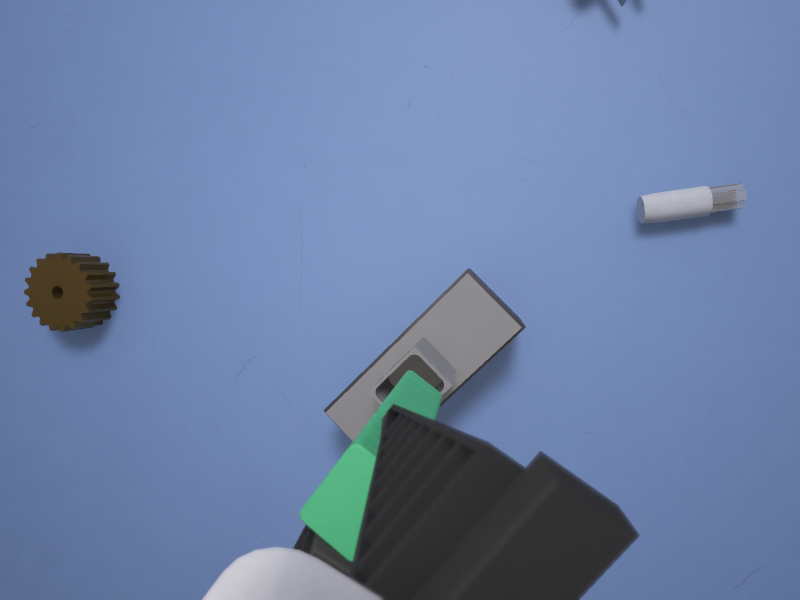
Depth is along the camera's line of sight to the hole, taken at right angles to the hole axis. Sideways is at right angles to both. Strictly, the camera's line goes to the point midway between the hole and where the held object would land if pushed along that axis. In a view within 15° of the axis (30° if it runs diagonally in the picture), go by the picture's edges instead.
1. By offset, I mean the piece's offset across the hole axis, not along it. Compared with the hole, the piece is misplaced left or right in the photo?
Right
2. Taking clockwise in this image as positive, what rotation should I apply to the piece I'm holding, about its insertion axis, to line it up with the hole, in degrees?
+8°
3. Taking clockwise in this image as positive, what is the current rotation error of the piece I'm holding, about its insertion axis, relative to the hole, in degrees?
-8°
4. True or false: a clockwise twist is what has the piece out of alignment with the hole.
False
